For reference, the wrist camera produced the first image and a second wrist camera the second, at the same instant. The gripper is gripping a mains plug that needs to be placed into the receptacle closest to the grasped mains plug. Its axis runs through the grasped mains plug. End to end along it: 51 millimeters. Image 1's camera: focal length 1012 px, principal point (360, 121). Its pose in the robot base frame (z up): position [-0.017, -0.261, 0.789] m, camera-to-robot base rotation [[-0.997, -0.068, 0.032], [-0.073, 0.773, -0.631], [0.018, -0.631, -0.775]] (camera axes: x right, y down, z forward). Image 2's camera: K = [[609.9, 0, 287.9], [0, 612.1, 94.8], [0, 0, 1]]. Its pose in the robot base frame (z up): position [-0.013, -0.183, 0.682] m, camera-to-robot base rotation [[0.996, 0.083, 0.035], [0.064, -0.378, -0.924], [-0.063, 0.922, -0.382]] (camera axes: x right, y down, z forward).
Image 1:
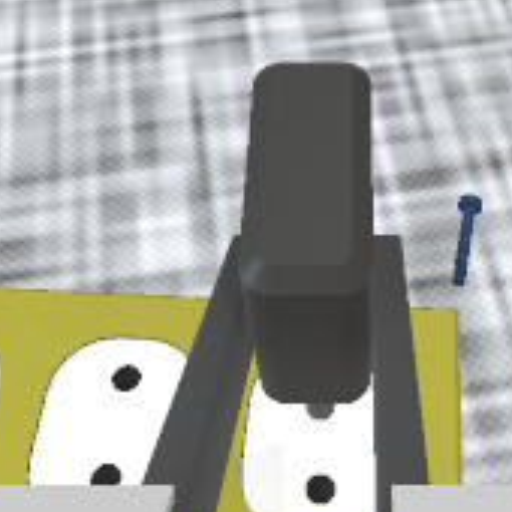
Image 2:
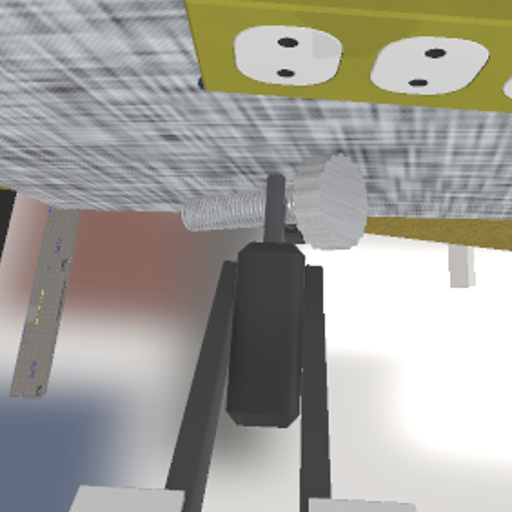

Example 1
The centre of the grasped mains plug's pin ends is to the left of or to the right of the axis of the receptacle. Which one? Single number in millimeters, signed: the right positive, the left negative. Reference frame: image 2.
-0.1

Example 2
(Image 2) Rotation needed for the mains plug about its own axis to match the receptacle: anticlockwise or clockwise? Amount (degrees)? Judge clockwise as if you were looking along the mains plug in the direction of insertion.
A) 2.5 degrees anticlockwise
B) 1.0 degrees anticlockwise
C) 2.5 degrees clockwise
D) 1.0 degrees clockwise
C
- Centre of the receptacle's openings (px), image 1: (324, 436)
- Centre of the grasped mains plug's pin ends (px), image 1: (322, 348)
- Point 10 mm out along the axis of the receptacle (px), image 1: (323, 414)
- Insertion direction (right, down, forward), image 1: [-0.02, 0.63, 0.78]
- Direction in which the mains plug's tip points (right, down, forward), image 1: [0.00, 0.60, 0.80]
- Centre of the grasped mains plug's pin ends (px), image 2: (277, 187)
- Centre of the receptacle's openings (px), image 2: (286, 58)
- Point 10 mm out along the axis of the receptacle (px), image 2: (284, 92)
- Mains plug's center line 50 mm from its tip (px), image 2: (265, 413)
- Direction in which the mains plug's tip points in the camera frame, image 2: [0.05, -0.91, 0.41]
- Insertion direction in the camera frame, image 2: [0.06, -0.92, 0.38]
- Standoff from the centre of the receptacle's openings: 35.3 mm
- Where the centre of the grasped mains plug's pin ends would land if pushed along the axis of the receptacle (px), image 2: (286, 58)
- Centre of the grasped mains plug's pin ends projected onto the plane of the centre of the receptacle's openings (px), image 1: (324, 437)

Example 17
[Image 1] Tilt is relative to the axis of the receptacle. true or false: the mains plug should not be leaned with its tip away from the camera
true

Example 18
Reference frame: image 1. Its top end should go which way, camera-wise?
Away from the camera.
